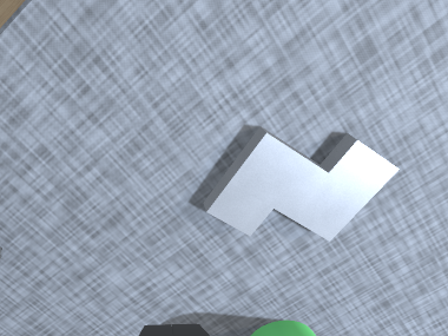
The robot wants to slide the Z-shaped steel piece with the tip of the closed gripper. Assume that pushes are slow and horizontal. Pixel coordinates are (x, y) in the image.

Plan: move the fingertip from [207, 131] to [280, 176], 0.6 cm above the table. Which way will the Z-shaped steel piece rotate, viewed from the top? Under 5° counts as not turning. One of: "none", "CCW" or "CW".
none
